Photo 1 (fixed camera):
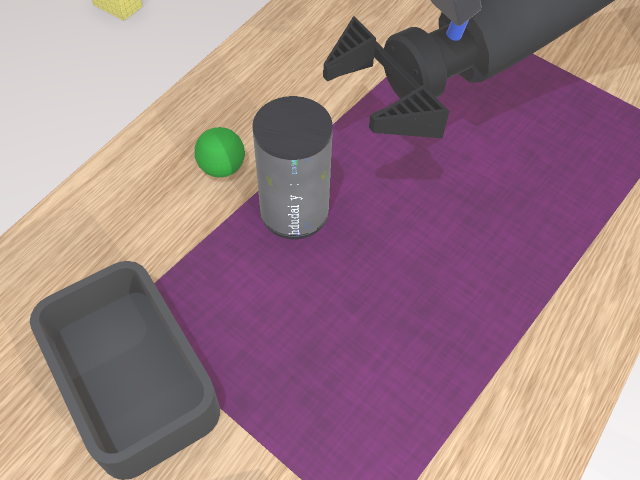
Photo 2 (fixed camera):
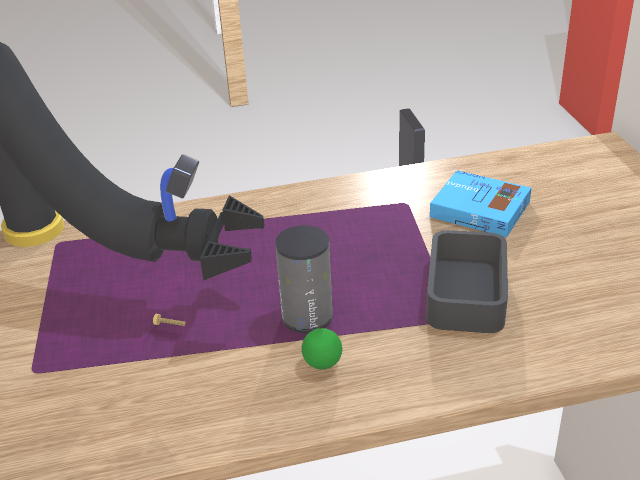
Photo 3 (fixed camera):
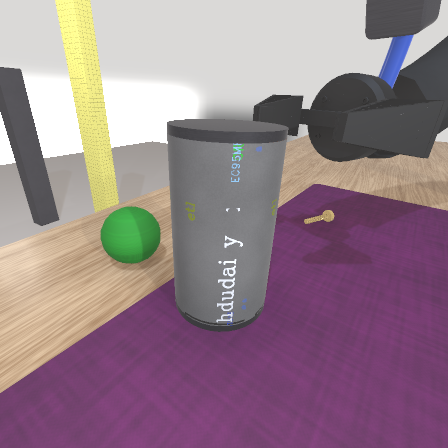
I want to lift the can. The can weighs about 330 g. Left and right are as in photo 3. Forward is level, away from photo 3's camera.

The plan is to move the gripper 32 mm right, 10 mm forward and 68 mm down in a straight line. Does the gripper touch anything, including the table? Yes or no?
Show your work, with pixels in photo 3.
Path of the gripper's tip: (292, 121) to (315, 210)
Height above the table: 122 mm to 54 mm
Nothing is in the way.
Answer: No
